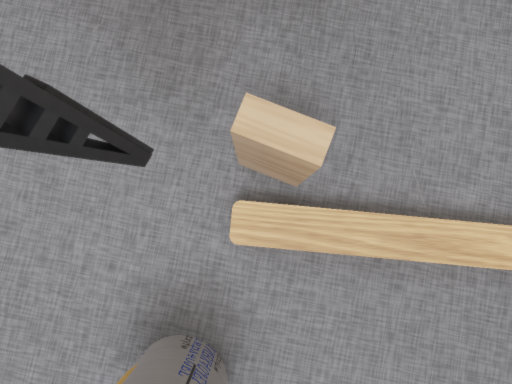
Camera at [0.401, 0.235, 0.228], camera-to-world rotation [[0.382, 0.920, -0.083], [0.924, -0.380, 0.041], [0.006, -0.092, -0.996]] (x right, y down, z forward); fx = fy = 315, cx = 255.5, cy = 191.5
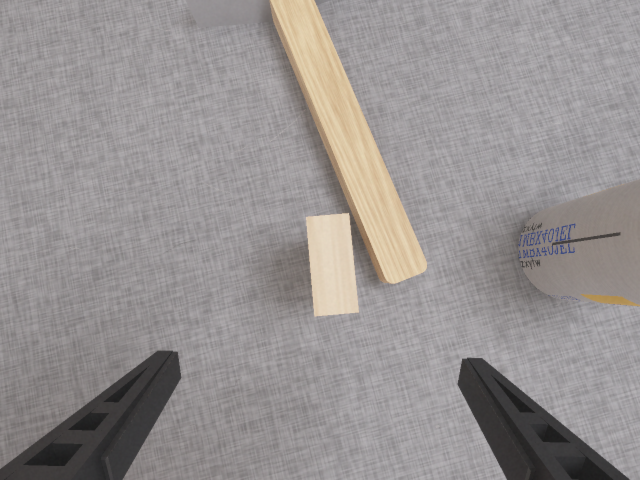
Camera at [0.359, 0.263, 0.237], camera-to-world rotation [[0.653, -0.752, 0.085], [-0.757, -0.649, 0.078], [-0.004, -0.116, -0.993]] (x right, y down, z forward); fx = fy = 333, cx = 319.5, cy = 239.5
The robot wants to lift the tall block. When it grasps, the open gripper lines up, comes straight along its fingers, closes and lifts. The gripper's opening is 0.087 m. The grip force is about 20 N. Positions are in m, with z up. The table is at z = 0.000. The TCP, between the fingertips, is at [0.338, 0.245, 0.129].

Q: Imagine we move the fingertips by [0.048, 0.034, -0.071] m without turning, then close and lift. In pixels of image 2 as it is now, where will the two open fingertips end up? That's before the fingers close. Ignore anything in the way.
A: [251, 219] and [410, 223]

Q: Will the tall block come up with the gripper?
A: Yes

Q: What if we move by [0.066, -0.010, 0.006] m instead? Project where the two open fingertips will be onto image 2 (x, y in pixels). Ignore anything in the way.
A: [342, 223] and [626, 230]

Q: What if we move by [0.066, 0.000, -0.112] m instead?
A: [320, 242] and [451, 245]

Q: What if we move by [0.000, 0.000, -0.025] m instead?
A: [207, 347] and [432, 353]

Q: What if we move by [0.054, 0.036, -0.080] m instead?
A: [258, 212] and [410, 215]

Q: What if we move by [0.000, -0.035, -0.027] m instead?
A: [274, 406] and [500, 412]
